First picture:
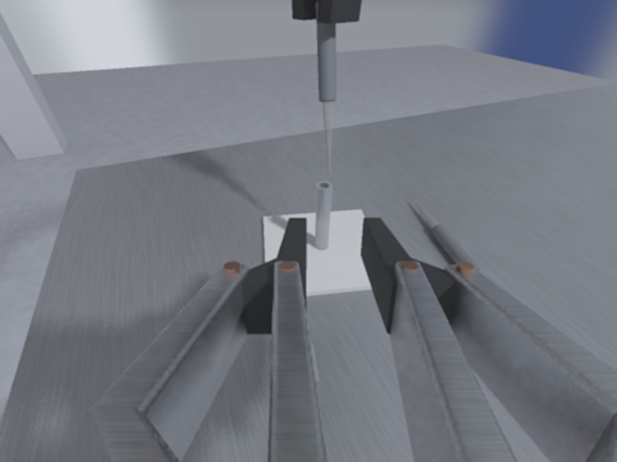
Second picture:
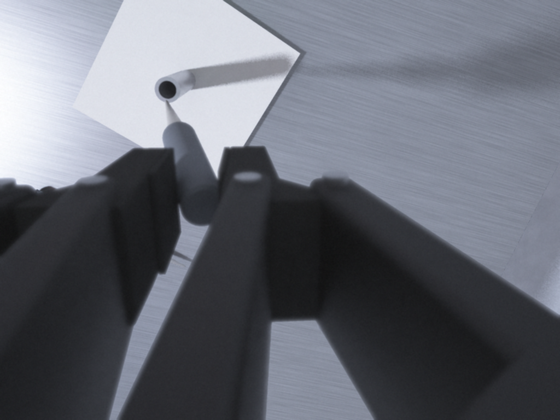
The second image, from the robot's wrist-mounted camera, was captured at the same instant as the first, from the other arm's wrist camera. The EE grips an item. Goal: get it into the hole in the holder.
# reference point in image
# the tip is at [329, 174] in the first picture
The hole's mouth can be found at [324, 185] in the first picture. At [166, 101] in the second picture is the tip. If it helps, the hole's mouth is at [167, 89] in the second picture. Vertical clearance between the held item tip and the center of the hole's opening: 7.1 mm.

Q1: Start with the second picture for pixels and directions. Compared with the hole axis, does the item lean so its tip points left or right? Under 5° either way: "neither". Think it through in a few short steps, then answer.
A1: Tip at [166, 101]
50 mm back along its center line: [179, 138]
If it were straight, that would be at [139, 119]
The difference has a component of 37.0 px right
At about 2.99 px/mm, that's 37.0 / 2.99 = 12.4 mm
Its rear end leans asin(12.4 / 50) = 14° that way, so its tip points left
=> left
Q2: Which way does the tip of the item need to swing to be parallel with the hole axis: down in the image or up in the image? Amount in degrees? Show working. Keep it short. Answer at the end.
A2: Tip at [166, 101]
50 mm back along its center line: [179, 138]
If it were straight, that would be at [139, 119]
The difference has a component of 20.9 px down in the image
At about 2.96 px/mm, that's 20.9 / 2.96 = 7.1 mm
Its rear end leans asin(7.1 / 50) = 8° that way, so its tip points up in the image
=> 8° down
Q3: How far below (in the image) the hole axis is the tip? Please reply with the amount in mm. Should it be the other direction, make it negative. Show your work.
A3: Tip at [166, 101], hole at [167, 89]
Gap along the axis ≈ 7.1 mm
Pushed straight in, it lands at [169, 99]
Its miss has a component of 10.1 px down in the image
Scale that way ≈ 2.28 px/mm
Offset = 10.1 / 2.28 = 4.4 mm
=> 4.4
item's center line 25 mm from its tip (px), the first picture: [328, 138]
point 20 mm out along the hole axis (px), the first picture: [325, 159]
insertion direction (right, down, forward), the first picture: [-0.01, 0.77, 0.64]
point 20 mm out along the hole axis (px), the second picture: [158, 94]
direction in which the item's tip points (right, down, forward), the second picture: [-0.30, -0.46, 0.84]
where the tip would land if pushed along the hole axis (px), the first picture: [328, 183]
